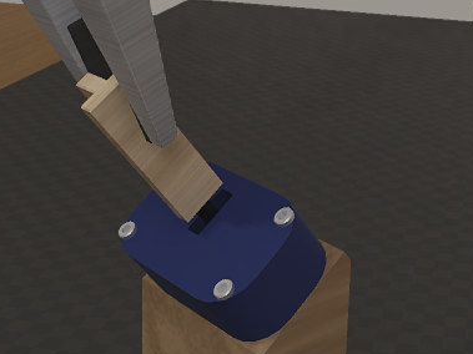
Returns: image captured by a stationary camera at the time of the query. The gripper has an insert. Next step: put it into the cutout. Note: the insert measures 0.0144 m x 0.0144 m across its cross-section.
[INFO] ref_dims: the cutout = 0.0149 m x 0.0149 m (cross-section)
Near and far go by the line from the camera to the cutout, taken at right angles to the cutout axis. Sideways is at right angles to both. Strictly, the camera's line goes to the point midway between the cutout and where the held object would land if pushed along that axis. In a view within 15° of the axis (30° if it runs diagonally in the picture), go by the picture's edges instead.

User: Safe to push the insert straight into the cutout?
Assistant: Yes. It's lined up and straight, so guide it straight in.
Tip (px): (191, 195)
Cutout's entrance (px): (200, 206)
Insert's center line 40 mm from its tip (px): (110, 101)
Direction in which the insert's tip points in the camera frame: [0.39, 0.69, 0.61]
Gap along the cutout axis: 5.1 mm
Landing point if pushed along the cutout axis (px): (201, 206)
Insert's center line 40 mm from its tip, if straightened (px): (111, 101)
